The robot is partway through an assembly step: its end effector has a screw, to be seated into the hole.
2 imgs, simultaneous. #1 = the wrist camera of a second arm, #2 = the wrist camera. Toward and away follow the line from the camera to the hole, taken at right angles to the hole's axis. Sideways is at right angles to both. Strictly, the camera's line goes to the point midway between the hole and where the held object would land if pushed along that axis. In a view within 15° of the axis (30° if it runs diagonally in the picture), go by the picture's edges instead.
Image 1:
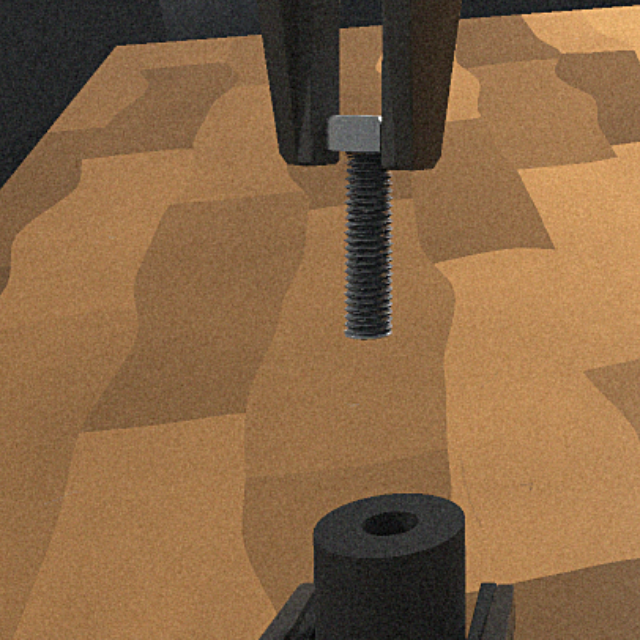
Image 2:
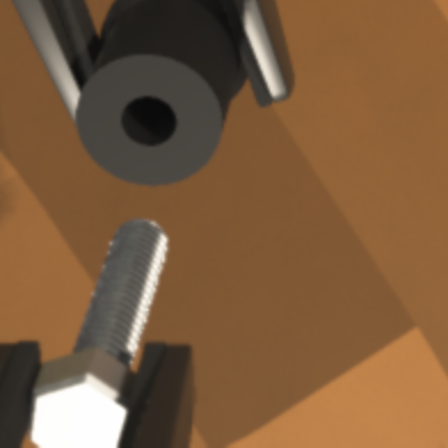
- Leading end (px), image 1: x=368, y=335
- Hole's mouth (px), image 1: x=390, y=523
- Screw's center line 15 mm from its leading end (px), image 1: x=368, y=216
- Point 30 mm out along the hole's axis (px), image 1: x=387, y=287
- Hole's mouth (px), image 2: x=149, y=121
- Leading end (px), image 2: x=141, y=240
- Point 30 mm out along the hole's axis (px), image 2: x=93, y=268
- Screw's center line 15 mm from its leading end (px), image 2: x=110, y=332
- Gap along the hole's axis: 23.5 mm
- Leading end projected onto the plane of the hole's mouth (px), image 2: x=178, y=129
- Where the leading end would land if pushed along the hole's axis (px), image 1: x=371, y=515

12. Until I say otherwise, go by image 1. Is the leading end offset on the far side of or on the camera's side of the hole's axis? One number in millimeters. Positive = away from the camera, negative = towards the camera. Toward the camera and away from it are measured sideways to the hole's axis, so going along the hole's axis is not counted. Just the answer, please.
3.0

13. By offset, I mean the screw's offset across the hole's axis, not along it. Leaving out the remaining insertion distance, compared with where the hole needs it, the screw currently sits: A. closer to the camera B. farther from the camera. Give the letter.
B

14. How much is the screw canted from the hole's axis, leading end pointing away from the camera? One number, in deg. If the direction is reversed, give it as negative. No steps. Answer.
-1
